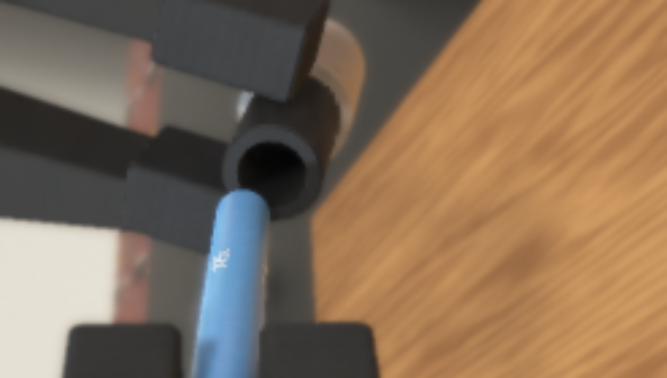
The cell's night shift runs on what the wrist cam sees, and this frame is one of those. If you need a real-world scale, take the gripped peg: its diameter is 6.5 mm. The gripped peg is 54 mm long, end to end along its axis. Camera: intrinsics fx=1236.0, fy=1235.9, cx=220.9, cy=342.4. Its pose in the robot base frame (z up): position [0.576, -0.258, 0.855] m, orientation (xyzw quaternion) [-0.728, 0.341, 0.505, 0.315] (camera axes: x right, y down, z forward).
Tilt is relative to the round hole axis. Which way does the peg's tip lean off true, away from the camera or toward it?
Away
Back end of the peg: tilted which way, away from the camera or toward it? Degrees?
Toward the camera, 4°
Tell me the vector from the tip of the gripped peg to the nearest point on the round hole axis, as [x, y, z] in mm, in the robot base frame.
[5.3, -0.6, -1.7]
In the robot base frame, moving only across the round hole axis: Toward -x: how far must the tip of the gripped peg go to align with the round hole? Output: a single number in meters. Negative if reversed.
-0.0053
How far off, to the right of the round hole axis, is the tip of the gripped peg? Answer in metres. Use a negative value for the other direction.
-0.0014
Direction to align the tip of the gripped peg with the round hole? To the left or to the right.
Right
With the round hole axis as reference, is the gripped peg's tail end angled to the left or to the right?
Right
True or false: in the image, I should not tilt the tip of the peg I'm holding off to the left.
True
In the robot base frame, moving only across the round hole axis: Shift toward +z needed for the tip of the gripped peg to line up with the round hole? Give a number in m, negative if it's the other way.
-0.0017
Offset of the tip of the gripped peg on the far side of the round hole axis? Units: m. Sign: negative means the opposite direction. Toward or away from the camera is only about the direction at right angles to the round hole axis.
0.0054
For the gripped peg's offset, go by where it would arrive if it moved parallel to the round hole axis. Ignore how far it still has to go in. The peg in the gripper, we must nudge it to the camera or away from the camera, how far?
To the camera, 5.4 mm.
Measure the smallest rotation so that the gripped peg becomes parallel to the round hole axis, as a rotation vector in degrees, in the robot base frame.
[-6, -1, -3]
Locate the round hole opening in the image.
(271, 174)
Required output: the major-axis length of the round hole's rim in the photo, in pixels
71
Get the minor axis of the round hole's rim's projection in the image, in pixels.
65
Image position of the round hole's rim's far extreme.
(259, 204)
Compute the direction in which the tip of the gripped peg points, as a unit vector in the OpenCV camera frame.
[0.06, -0.47, 0.88]
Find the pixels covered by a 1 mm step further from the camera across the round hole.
7.8
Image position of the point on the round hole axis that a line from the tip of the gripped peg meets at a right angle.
(269, 180)
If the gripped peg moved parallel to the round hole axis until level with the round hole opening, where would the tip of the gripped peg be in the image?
(245, 208)
